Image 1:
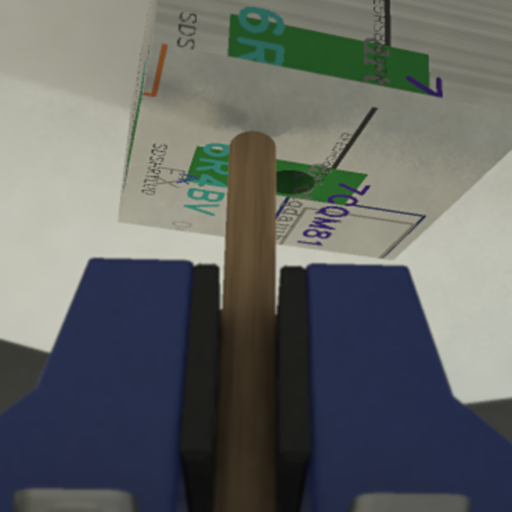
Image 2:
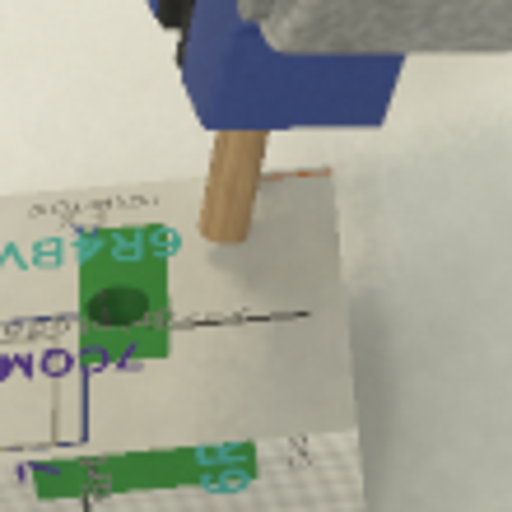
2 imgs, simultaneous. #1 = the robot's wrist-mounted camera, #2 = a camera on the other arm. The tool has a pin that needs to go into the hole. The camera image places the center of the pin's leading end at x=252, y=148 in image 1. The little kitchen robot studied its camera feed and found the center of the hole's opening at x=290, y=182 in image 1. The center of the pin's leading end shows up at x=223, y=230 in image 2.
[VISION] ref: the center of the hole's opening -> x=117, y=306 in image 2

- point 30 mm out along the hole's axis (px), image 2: x=74, y=15
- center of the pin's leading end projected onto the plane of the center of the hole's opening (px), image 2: x=225, y=250
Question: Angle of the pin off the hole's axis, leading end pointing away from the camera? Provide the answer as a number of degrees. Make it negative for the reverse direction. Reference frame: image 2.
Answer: -1.1
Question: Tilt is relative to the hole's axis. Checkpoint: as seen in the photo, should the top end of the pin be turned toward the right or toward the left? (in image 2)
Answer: left
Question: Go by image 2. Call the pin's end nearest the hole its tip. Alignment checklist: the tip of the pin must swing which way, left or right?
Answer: right
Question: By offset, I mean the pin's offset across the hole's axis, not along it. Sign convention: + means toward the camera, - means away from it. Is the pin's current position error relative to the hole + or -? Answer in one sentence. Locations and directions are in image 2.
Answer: The error is -.
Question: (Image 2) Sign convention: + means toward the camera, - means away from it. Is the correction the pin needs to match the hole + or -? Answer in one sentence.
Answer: The correction is +.
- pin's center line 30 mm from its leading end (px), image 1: x=245, y=447
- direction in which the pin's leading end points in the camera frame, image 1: [-0.01, -0.81, 0.58]
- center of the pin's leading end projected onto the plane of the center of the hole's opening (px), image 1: x=253, y=127
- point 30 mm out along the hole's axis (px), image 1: x=281, y=467
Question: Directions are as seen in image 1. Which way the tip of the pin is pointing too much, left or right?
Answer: It points too much to the left.
